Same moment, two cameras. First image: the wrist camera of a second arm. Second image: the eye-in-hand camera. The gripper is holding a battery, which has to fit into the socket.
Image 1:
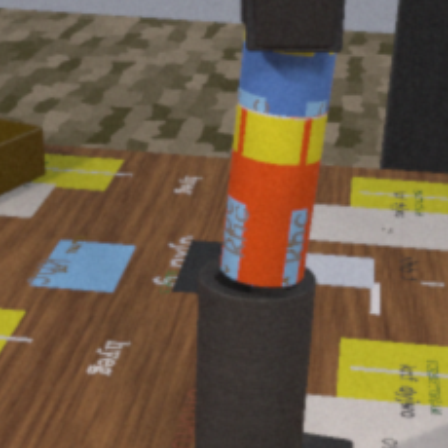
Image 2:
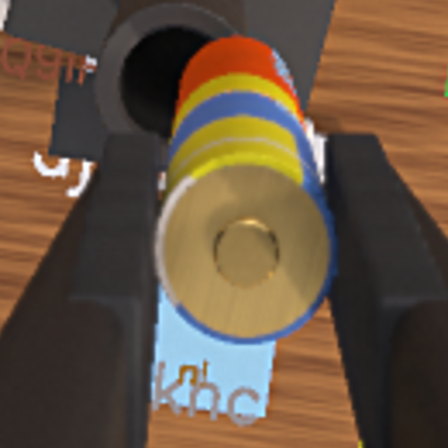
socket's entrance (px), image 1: (257, 275)
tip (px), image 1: (261, 271)
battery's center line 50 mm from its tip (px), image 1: (288, 63)
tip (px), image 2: (236, 94)
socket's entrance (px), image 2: (174, 85)
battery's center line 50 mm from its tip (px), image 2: (242, 188)
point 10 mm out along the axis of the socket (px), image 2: (172, 102)
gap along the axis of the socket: 6 mm
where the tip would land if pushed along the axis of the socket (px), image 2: (235, 84)
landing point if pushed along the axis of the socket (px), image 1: (260, 293)
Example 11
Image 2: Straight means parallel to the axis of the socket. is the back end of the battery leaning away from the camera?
no
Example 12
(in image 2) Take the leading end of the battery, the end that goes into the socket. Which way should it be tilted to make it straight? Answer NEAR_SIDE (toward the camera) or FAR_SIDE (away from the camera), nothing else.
NEAR_SIDE
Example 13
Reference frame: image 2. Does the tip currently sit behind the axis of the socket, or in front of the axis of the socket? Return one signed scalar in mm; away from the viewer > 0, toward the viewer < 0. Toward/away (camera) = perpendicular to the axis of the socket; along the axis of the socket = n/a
0
